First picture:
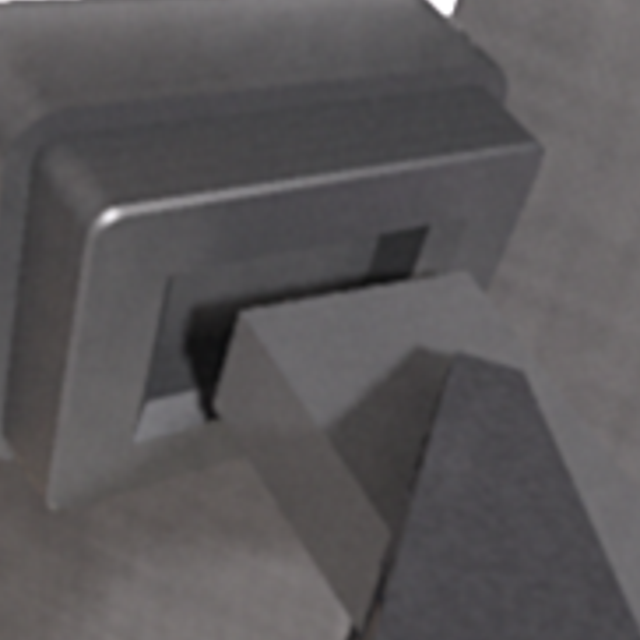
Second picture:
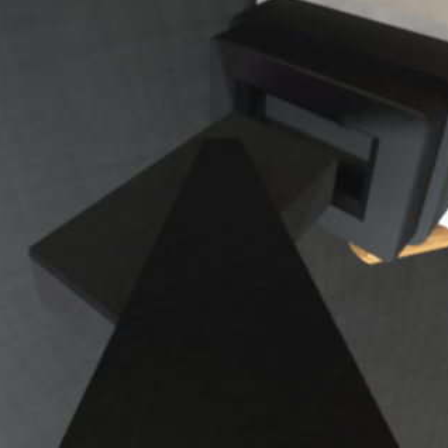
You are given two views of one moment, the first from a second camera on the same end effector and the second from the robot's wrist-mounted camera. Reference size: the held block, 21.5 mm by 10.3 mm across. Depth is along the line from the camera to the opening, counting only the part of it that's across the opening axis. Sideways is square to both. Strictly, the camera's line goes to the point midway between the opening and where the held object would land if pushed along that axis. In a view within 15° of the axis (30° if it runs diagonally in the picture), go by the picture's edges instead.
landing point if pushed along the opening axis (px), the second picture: (289, 148)
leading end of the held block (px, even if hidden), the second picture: (281, 154)
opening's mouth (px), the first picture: (306, 326)
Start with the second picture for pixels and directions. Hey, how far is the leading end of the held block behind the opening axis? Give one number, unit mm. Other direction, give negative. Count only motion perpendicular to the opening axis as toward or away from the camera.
+1.8
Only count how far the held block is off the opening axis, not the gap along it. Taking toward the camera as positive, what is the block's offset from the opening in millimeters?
-1.8 mm
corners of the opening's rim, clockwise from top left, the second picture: (242, 90), (366, 143), (354, 208), (241, 150)
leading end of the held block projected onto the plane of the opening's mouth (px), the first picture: (324, 313)
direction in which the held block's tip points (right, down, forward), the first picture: [-0.55, -0.74, 0.39]
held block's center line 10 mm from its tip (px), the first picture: (402, 419)
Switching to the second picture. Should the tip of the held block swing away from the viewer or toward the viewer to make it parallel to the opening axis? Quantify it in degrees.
2.9° toward
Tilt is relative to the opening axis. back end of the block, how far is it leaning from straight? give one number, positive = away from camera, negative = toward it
-2.9°
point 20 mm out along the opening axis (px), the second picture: (222, 207)
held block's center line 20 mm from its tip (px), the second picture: (210, 215)
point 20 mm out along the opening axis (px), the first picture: (445, 500)
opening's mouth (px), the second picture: (296, 147)
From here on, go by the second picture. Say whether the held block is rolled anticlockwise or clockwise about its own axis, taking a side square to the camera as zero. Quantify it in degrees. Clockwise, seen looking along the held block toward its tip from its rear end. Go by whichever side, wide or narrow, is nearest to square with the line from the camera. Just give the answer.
33.9° anticlockwise
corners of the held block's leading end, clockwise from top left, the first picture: (242, 310), (454, 273), (421, 349), (218, 393)
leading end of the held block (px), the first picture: (339, 331)
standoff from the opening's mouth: 2.3 mm
